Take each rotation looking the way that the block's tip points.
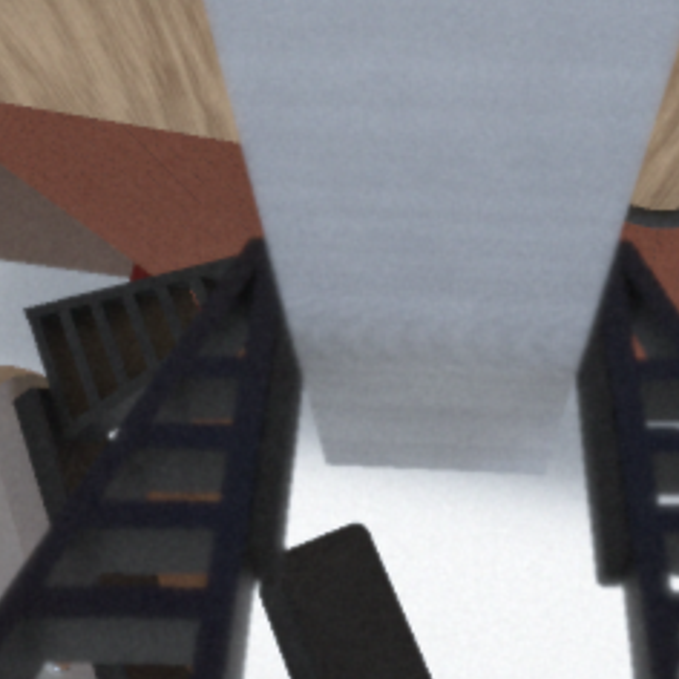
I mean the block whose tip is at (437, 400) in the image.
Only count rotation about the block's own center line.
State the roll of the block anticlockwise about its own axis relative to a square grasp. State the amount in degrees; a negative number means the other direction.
-2.0
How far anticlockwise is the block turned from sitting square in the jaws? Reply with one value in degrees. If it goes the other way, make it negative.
-2.0
